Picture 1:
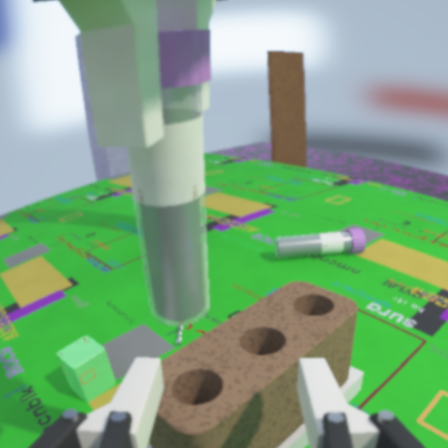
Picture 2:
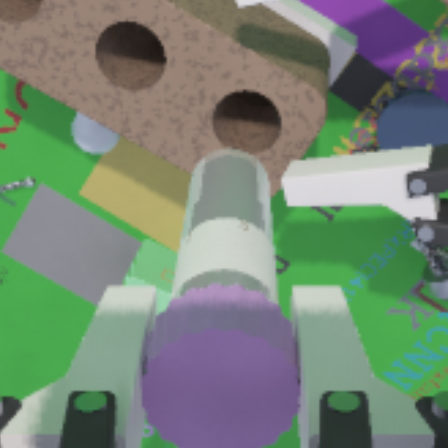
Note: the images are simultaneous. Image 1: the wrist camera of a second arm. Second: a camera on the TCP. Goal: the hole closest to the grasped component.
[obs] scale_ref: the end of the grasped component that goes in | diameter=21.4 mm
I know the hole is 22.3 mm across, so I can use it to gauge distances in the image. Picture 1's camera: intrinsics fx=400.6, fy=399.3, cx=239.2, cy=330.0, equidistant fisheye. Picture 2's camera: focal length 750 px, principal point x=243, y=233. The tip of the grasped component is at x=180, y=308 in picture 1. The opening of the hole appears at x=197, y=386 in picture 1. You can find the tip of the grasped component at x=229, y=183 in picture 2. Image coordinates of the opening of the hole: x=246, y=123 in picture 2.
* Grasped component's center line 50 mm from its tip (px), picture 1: x=167, y=179
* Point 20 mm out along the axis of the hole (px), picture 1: x=190, y=349
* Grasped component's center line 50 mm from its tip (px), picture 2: x=226, y=270
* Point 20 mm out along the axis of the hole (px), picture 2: x=238, y=150
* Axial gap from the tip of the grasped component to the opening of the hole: 38.5 mm
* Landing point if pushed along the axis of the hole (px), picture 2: x=245, y=127
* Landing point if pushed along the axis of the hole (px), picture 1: x=194, y=385
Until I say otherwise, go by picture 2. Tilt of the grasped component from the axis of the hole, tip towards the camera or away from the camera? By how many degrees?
Away, 8 degrees
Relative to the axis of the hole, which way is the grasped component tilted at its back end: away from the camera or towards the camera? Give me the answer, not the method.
Towards
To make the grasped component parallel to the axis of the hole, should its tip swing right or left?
Right
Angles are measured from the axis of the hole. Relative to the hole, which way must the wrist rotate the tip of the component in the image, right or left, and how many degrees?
Right, 5 degrees
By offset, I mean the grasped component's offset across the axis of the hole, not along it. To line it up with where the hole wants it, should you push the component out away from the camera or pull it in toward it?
Pull in
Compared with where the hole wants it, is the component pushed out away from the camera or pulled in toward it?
Pushed out
